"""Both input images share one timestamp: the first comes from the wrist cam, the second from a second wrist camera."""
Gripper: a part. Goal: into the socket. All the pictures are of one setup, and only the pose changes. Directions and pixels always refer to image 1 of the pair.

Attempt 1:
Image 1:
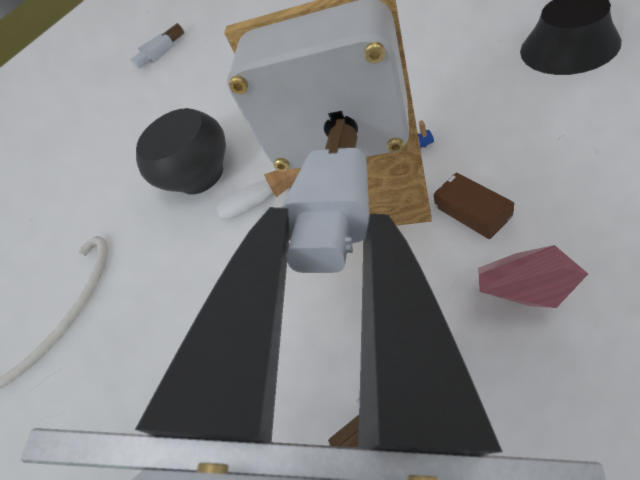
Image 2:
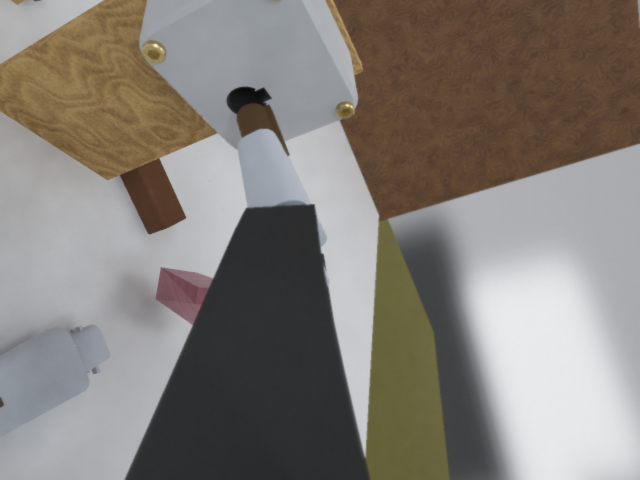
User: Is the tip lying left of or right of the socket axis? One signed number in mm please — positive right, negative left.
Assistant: 1.0

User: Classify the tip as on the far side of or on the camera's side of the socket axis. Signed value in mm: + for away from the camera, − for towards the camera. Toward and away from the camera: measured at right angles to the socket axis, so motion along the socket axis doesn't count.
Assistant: -1.5
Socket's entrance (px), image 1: (340,128)

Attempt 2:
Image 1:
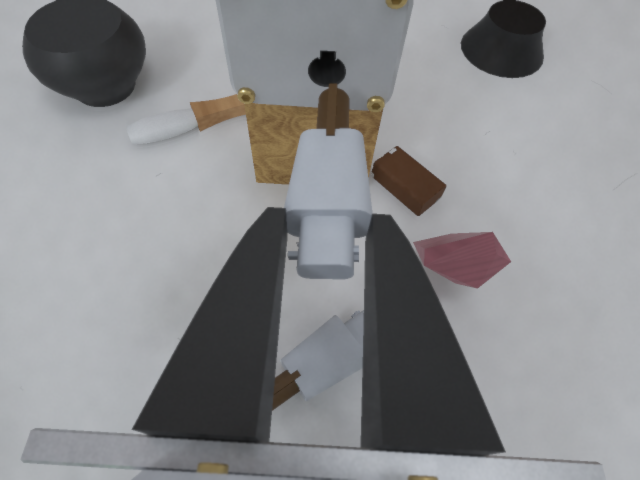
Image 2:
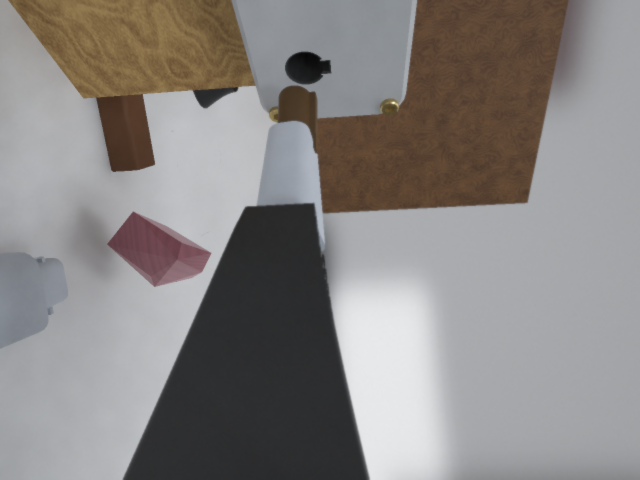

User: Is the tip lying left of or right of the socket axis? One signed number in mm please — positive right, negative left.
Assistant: 2.9

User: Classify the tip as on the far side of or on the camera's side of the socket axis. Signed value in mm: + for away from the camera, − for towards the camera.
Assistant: 3.4
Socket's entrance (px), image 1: (326,71)

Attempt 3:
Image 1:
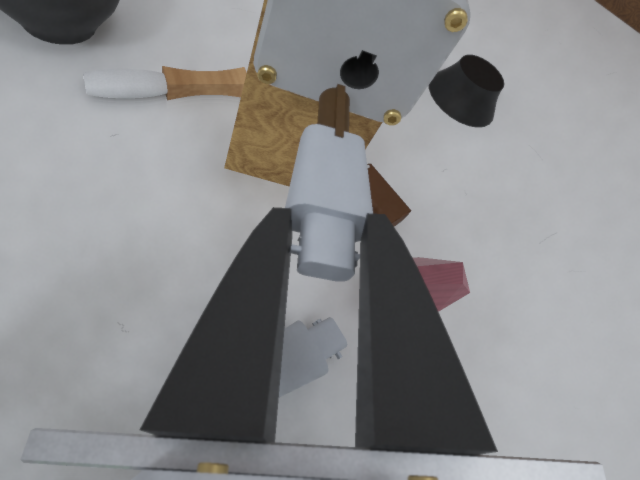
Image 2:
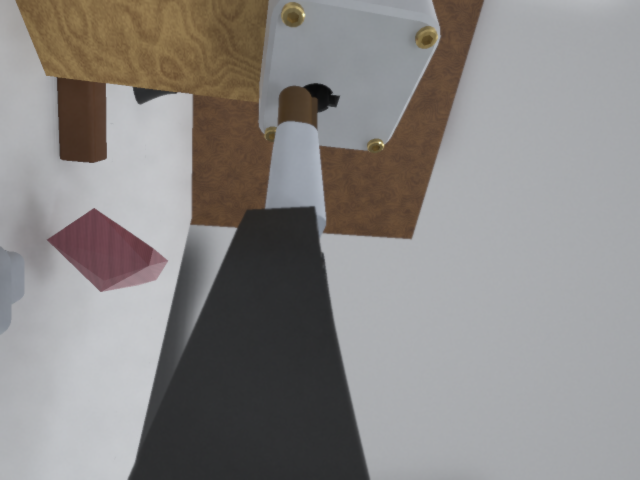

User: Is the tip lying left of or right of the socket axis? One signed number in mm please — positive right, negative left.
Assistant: -7.4

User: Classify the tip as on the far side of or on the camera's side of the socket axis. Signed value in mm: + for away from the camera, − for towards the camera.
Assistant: 5.5
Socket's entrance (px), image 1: (359,73)

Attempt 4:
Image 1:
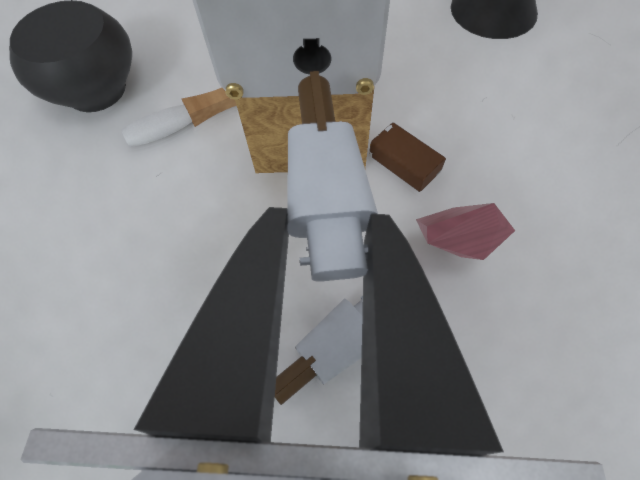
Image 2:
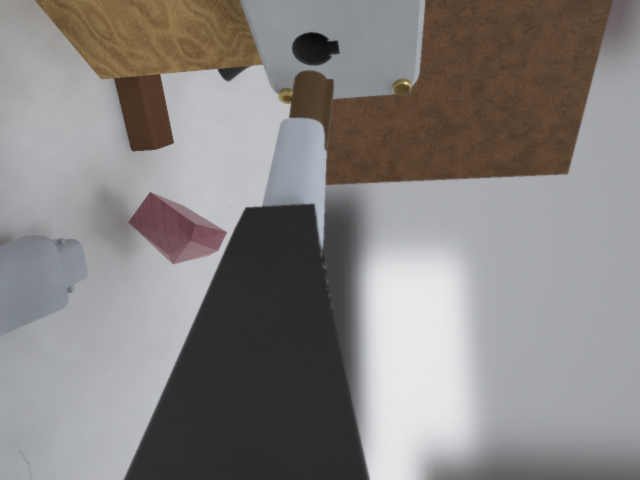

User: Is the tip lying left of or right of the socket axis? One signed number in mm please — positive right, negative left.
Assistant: 0.3

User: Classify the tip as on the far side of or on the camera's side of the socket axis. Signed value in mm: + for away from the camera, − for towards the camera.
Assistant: -0.1
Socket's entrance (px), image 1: (312,59)

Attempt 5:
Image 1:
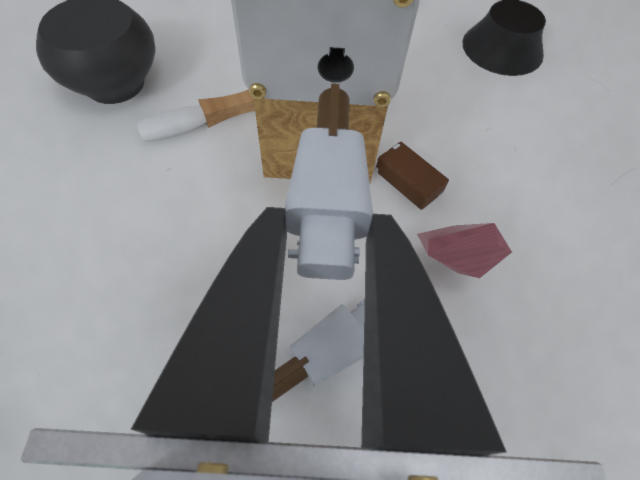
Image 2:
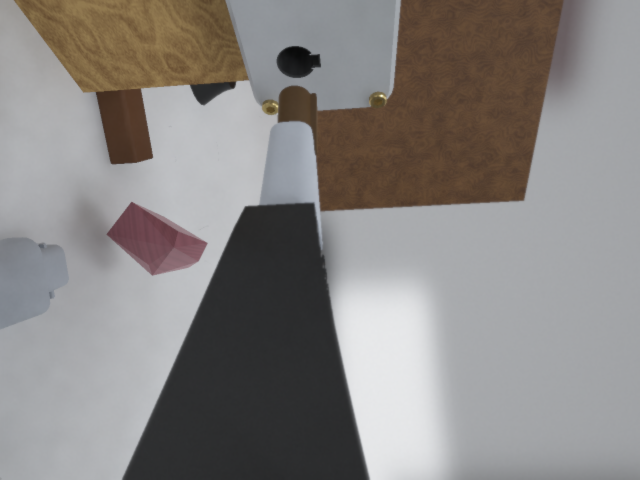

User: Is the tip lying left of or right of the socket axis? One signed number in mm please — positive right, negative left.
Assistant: 0.0

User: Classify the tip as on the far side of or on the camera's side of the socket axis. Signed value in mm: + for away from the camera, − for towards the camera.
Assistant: 0.0
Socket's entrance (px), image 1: (335,67)
